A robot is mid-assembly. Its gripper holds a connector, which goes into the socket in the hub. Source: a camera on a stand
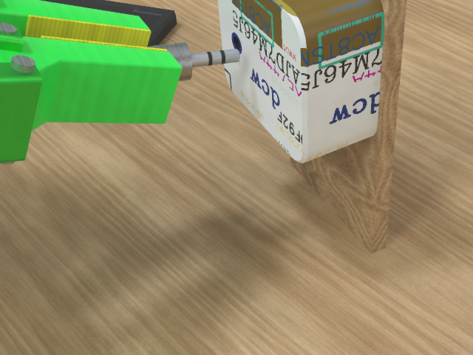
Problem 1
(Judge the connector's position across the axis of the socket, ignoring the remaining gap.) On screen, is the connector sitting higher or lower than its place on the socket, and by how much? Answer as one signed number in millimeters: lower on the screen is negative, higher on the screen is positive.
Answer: -3.1 mm

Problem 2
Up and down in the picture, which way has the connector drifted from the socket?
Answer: Down

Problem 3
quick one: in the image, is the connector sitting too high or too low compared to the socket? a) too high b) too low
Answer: b

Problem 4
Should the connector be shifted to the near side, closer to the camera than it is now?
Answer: No

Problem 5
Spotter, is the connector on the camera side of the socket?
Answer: Yes

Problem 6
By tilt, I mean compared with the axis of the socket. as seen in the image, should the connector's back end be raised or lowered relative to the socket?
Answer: it should be lowered.

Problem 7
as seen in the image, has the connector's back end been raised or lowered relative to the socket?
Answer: it's been raised.

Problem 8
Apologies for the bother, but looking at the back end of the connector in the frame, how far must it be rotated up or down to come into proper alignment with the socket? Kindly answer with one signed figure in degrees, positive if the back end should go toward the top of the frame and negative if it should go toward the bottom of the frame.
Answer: -11°
